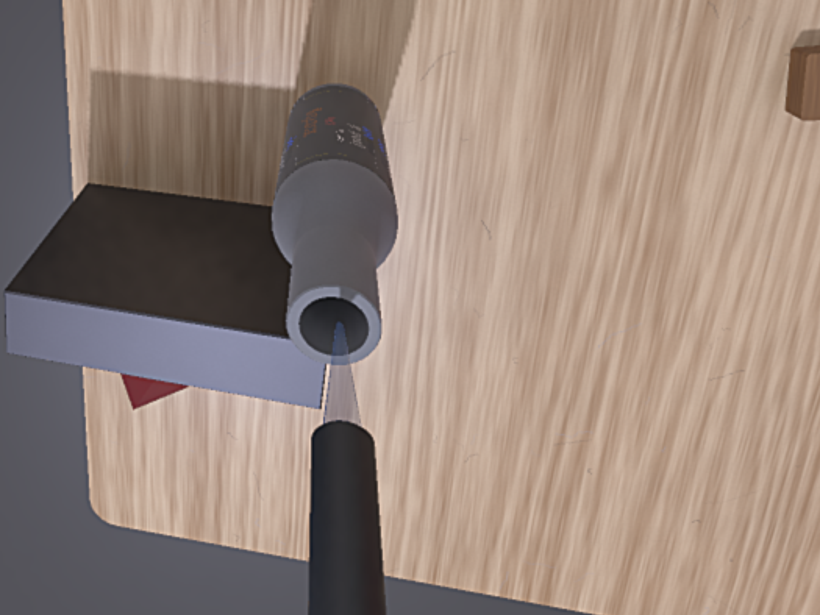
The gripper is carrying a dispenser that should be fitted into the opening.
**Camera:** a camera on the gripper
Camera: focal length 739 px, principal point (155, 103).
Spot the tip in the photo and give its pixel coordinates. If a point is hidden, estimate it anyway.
(339, 325)
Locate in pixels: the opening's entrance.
(333, 326)
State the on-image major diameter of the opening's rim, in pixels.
71
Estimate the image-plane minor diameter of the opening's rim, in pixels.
58
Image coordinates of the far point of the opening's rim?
(333, 355)
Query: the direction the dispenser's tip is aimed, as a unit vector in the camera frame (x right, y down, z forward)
[0.20, -0.47, 0.86]
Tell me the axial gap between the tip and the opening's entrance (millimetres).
4
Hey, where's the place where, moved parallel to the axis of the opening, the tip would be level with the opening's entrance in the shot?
(339, 316)
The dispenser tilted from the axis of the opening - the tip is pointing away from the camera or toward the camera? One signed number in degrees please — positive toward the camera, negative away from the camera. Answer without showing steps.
10
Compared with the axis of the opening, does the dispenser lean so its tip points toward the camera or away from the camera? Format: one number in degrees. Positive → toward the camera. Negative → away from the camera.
10
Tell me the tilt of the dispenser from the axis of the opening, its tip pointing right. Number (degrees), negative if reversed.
-1
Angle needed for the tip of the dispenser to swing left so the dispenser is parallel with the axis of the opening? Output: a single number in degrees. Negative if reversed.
-1
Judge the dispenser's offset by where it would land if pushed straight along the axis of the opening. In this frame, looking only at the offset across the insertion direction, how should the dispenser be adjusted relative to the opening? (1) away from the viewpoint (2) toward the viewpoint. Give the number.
1
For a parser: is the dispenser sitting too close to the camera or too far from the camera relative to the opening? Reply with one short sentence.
It is too close to the camera.
